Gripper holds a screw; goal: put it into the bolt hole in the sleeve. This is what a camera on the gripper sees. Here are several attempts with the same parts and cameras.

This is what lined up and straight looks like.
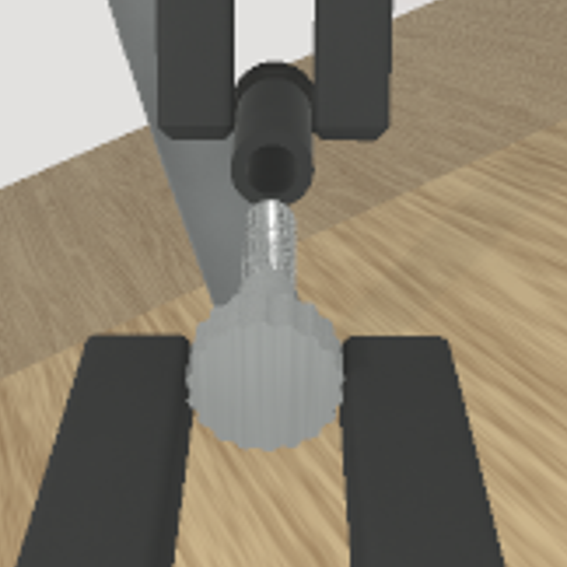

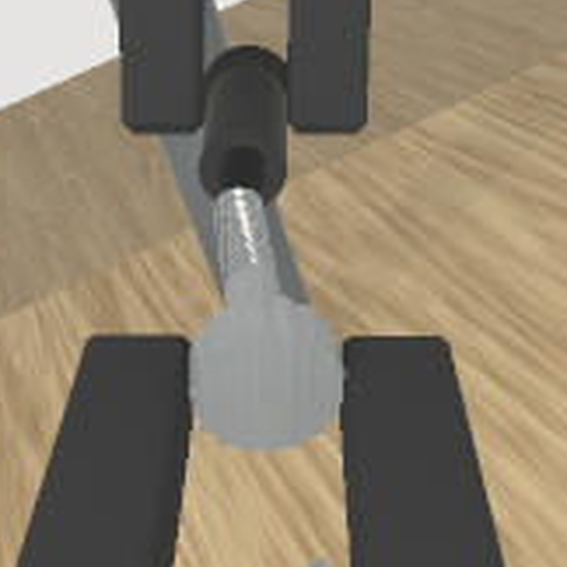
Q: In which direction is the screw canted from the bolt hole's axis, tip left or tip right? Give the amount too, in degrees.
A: left, 6.9°
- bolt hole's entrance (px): (242, 171)
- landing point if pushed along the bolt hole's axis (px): (240, 172)

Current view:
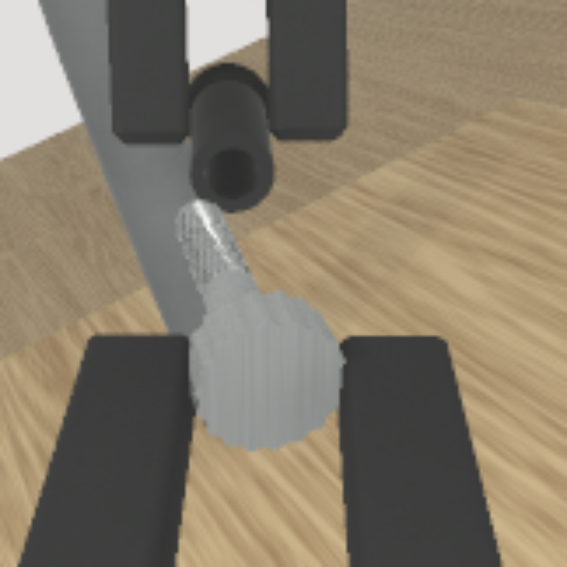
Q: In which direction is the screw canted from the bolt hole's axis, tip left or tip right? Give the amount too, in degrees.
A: left, 11.1°
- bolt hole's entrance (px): (232, 174)
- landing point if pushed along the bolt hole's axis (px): (198, 174)

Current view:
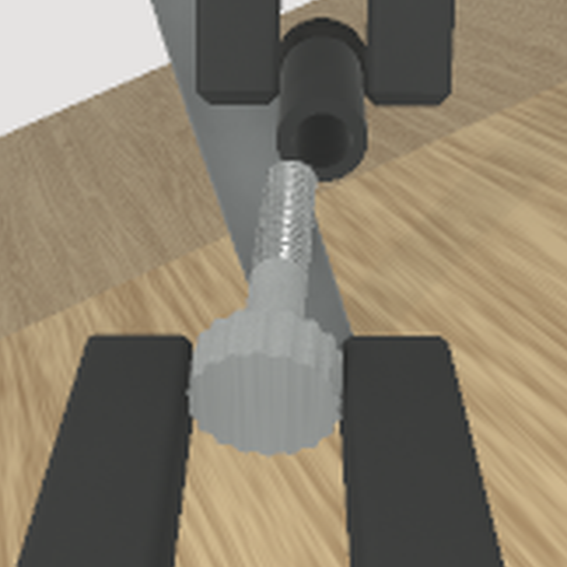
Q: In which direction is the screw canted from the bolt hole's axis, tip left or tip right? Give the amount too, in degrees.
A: right, 3.3°
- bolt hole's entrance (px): (322, 141)
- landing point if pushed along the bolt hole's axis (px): (292, 148)

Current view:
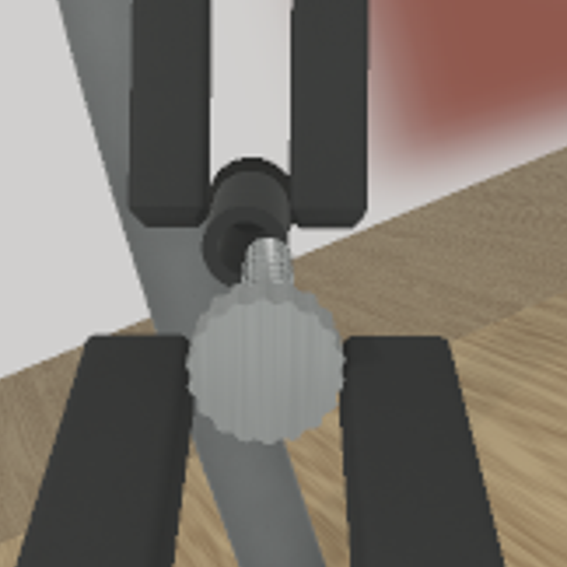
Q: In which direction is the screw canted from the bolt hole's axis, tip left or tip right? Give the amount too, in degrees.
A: left, 0.6°
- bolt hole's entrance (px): (245, 248)
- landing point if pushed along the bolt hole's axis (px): (268, 247)

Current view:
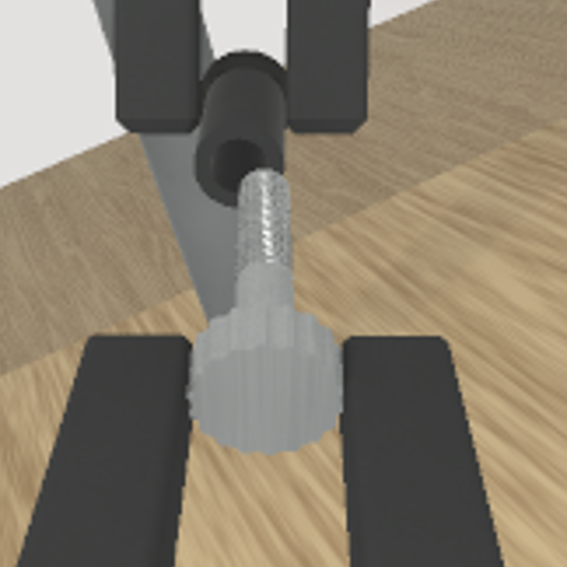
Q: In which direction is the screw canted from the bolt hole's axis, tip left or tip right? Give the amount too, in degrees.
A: left, 2.2°
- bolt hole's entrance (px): (239, 166)
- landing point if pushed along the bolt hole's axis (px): (265, 168)

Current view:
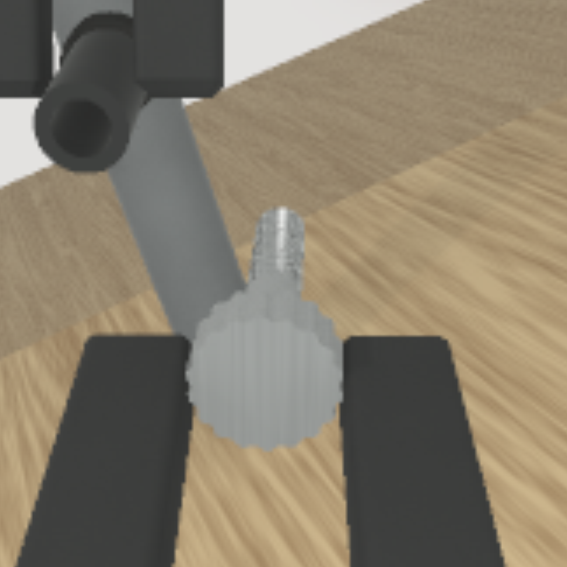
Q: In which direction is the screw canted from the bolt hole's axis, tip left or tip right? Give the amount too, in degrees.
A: right, 2.6°
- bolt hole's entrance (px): (81, 128)
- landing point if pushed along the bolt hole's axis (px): (280, 225)
